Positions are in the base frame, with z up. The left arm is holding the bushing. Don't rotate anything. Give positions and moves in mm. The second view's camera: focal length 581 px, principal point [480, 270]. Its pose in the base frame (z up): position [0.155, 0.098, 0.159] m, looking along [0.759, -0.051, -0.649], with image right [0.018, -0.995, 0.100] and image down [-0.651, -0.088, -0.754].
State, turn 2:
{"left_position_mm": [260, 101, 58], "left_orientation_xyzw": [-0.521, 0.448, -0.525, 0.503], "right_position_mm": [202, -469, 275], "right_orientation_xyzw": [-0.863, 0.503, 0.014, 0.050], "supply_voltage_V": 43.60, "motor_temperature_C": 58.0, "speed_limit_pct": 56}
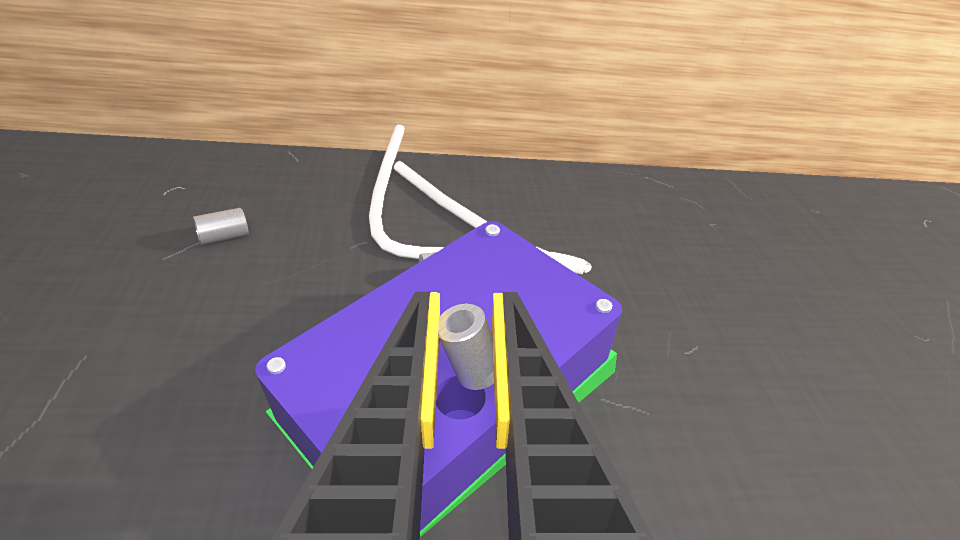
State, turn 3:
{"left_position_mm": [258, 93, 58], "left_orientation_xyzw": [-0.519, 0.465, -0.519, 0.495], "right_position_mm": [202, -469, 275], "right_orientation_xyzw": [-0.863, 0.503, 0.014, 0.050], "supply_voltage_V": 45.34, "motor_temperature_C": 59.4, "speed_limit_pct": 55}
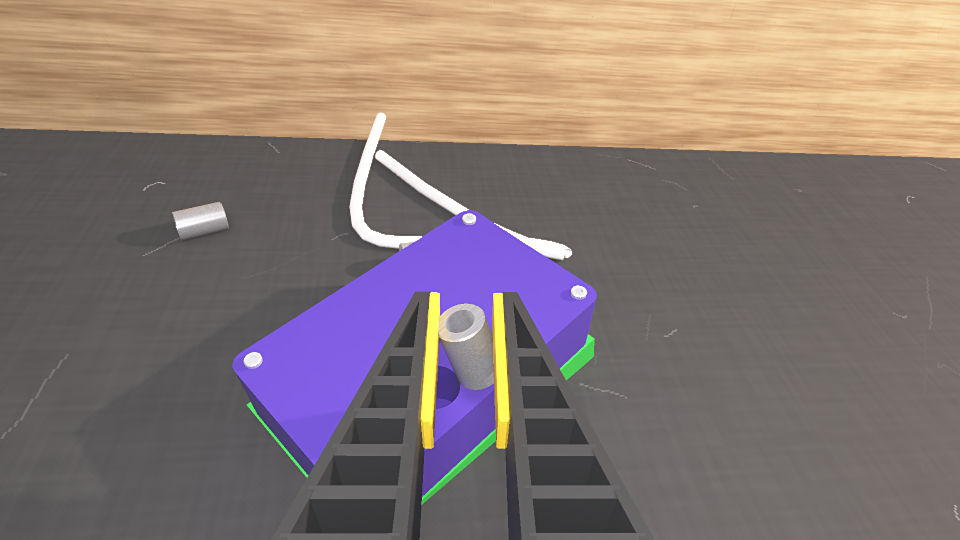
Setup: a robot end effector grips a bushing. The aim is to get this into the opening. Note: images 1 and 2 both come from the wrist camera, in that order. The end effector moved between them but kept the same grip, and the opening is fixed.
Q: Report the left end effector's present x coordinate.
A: 258 mm
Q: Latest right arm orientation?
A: [-0.863, 0.503, 0.014, 0.050]
